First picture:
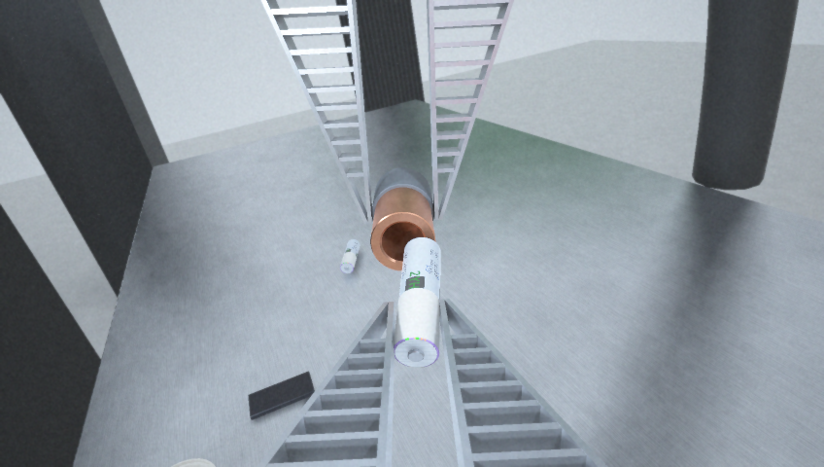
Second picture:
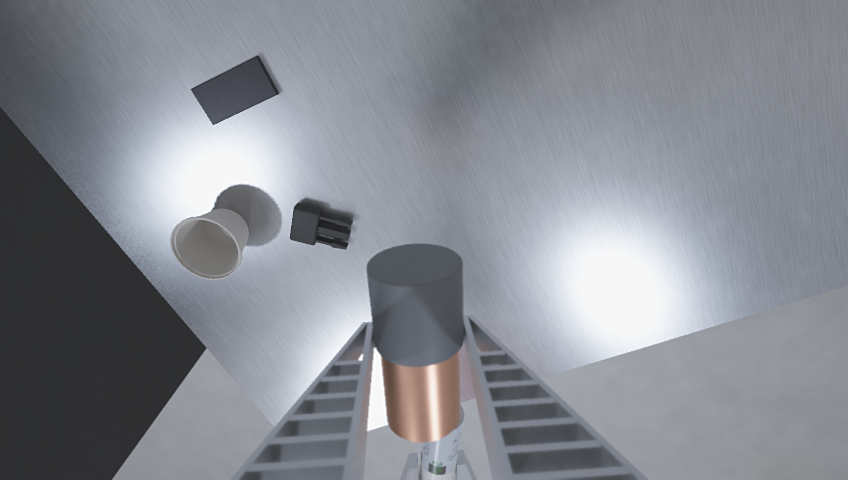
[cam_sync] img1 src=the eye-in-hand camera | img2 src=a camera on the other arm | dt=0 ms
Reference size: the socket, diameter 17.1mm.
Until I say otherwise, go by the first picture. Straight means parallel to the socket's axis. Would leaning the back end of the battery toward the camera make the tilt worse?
No

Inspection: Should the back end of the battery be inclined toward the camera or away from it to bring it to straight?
The back end should be inclined 12° toward the camera.

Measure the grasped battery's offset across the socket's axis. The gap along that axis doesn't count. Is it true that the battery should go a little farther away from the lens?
No

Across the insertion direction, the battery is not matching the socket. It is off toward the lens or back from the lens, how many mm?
Back from the lens, 3 mm.

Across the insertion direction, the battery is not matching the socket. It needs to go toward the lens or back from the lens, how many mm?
Toward the lens, 3 mm.

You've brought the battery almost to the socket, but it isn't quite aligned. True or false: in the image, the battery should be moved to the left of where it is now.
True

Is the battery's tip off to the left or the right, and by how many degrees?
The right, 5°

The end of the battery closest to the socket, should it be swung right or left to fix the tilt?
It should be swung left.

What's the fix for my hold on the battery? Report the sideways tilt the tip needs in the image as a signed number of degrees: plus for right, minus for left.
-5°
